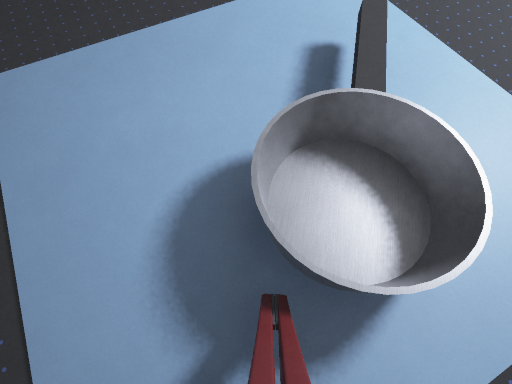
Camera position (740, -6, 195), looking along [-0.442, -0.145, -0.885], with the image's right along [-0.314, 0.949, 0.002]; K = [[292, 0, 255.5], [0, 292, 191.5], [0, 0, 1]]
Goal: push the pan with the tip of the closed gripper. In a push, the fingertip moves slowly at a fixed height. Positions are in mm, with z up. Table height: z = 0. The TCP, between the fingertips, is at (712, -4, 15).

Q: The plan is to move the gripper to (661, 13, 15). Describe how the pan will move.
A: It slides along with almost no turn.
